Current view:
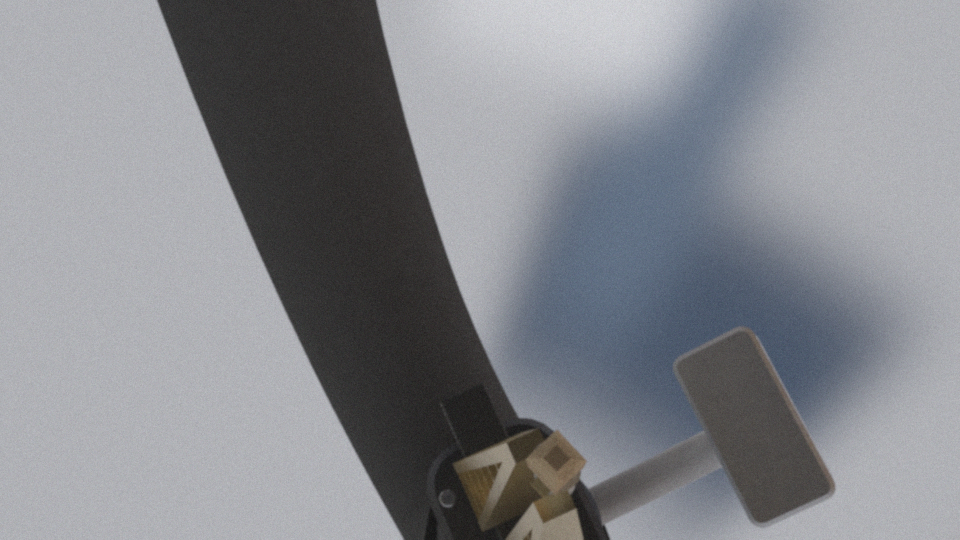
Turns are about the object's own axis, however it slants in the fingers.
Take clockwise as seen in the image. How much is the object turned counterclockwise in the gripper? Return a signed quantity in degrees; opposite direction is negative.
19
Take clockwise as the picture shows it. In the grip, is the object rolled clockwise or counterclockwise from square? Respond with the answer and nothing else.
Counterclockwise
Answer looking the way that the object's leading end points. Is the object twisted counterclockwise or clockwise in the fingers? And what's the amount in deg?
19 degrees clockwise
